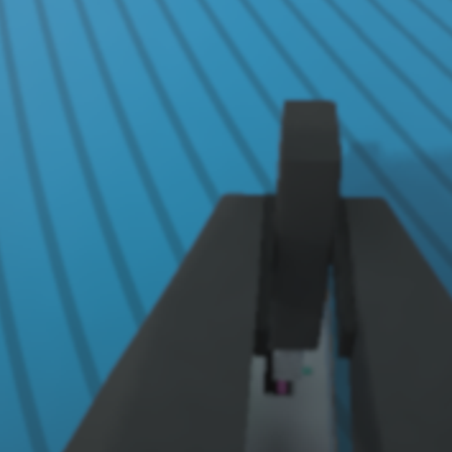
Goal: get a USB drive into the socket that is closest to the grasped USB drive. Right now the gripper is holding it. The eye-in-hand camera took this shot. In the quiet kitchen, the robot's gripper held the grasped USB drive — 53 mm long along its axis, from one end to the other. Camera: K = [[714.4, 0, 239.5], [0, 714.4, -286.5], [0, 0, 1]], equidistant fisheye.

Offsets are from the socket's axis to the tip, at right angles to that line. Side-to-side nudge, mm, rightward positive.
-1.5 mm
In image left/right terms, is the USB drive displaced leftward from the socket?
No
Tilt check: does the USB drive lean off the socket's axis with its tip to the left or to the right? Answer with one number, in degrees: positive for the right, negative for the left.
0
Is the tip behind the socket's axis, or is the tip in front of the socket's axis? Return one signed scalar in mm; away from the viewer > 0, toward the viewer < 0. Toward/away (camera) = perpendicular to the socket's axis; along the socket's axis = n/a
1.9
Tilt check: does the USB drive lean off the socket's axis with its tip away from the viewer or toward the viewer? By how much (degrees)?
0 deg
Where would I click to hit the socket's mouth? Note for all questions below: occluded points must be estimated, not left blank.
[277, 370]
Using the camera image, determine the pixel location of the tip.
[287, 357]
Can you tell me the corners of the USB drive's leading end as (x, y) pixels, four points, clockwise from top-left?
[275, 334], [300, 334], [300, 381], [273, 380]
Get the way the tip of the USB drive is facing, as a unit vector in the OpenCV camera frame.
[-0.04, 1.00, -0.02]
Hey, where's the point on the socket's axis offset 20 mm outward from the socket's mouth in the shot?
[284, 301]
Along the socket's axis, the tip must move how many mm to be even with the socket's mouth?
2.3 mm
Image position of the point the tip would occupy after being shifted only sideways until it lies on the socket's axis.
[278, 363]
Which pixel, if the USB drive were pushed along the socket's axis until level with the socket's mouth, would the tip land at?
[286, 364]
